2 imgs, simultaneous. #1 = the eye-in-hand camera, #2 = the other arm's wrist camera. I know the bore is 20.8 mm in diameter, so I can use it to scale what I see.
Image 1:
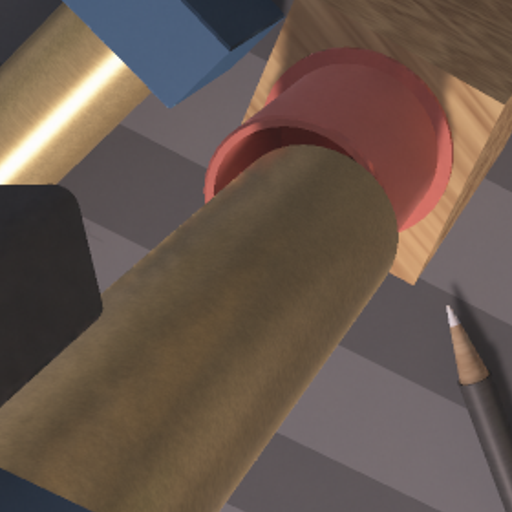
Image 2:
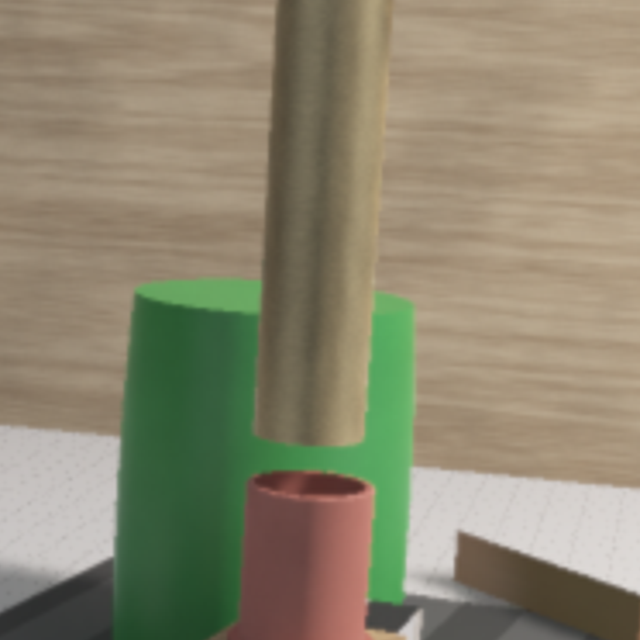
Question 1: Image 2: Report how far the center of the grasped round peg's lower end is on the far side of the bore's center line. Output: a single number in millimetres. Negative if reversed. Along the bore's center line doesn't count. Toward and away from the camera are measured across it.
4.6
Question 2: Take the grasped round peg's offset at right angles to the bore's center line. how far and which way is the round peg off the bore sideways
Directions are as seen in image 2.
0.9 mm left
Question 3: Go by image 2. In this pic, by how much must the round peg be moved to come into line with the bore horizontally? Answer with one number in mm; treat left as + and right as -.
-0.9 mm
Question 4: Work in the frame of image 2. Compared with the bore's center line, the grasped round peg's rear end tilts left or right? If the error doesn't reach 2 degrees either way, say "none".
none
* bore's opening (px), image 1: [296, 207]
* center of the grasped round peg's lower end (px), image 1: [314, 227]
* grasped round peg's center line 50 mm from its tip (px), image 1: [160, 397]
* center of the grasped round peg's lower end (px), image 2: [308, 435]
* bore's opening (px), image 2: [310, 483]
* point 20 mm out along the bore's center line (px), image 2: [317, 374]
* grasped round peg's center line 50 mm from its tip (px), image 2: [325, 156]
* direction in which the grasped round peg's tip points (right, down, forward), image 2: [-0.05, 0.97, 0.24]
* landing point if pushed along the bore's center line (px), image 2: [305, 477]
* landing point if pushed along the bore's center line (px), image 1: [333, 207]
